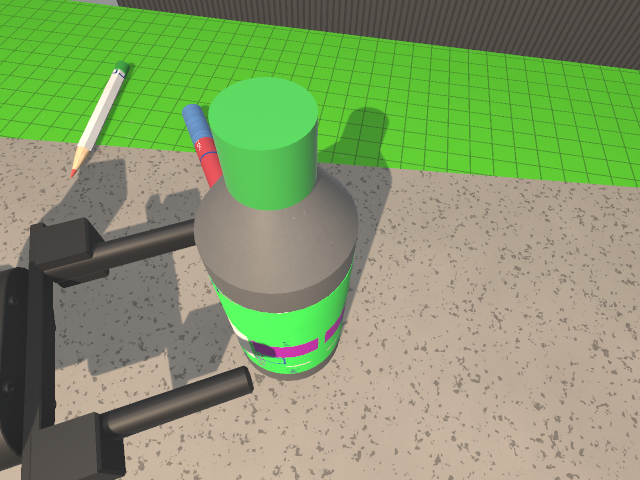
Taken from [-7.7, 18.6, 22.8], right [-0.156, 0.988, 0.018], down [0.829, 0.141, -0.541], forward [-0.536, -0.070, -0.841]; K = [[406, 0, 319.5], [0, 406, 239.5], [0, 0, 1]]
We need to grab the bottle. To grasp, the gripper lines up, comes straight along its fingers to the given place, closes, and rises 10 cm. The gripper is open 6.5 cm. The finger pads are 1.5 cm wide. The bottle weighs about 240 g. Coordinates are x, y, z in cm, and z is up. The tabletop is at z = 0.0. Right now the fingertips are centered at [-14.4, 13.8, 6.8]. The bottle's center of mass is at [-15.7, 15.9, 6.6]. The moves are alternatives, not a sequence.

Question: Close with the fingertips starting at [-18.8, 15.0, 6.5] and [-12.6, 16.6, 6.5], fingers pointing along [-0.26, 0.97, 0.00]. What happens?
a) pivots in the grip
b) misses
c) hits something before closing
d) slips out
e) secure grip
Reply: e

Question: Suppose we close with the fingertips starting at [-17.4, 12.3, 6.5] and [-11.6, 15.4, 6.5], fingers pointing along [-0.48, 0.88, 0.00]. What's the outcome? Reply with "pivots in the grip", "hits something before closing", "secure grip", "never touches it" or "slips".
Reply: slips

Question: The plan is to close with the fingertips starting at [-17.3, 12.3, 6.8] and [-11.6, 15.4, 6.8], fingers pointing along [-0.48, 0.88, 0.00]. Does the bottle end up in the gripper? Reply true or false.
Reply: false

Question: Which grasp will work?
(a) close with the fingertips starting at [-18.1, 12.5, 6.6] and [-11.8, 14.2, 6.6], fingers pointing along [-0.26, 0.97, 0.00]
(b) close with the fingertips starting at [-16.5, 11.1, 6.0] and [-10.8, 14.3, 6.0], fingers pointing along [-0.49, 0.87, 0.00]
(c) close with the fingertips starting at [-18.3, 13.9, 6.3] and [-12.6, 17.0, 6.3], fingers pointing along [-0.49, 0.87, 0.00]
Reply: (c)

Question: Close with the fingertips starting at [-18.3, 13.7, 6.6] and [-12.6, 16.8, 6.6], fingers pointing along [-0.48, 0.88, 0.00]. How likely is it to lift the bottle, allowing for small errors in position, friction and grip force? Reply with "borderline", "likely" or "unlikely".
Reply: likely
